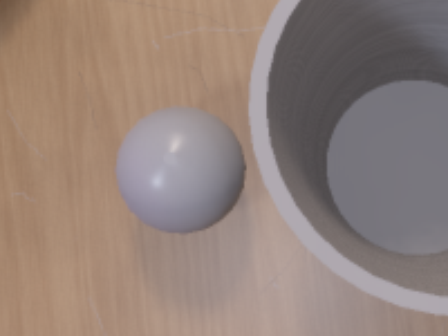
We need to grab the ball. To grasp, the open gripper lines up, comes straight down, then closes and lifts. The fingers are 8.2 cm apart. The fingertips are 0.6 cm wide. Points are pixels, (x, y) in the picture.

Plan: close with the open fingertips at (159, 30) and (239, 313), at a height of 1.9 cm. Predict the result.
It's held firmly, and lifts cleanly.
